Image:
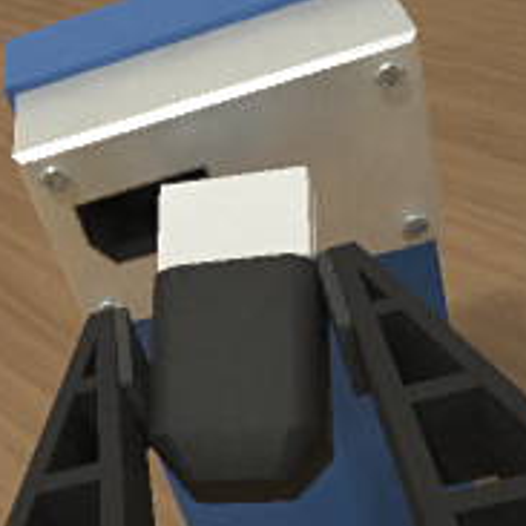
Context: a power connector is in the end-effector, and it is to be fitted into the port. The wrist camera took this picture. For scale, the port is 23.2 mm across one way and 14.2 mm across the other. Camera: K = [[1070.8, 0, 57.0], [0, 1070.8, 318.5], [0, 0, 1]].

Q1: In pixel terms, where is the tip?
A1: [240, 198]
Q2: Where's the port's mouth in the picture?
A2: [149, 219]
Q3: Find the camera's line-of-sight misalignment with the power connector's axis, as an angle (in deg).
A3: 57 degrees
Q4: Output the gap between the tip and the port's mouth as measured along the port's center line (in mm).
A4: 11 mm
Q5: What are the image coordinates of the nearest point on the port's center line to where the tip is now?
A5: [154, 257]
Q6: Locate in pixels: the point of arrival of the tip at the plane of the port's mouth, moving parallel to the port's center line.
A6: [231, 162]
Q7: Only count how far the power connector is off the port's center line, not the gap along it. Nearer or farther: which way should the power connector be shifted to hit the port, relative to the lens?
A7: Farther
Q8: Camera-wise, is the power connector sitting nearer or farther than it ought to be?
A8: nearer
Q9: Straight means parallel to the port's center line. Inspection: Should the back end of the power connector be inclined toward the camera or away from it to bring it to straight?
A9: The back end should be inclined 24° toward the camera.
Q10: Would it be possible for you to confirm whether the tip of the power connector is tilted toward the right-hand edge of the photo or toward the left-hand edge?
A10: It is tilted toward the right-hand edge.
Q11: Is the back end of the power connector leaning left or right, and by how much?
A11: Left, 10°
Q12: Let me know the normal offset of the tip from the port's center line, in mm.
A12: 17 mm
